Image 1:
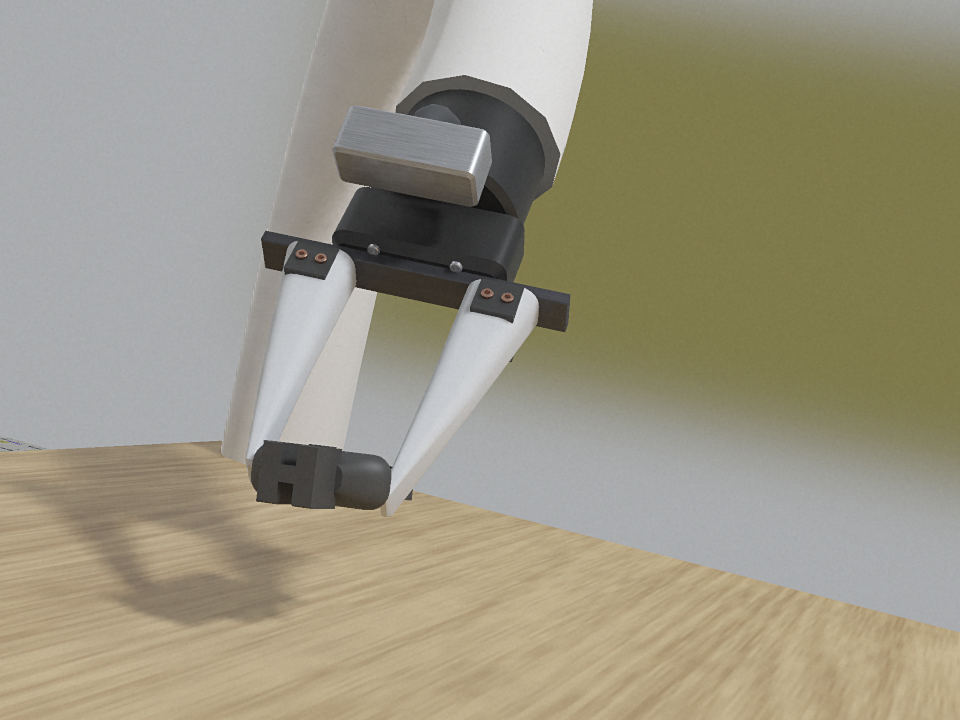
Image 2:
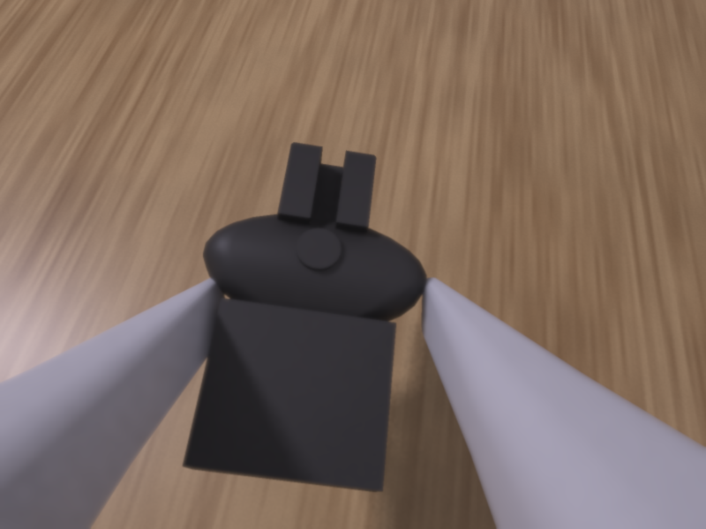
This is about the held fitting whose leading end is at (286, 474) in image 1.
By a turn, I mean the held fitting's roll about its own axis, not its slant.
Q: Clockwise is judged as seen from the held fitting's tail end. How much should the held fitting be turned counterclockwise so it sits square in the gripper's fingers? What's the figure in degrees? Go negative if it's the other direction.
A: 6
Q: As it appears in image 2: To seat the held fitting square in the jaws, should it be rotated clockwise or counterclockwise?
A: counterclockwise
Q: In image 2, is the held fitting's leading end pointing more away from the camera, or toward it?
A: away
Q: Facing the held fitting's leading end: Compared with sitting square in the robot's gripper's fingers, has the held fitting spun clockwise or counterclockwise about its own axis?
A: counterclockwise
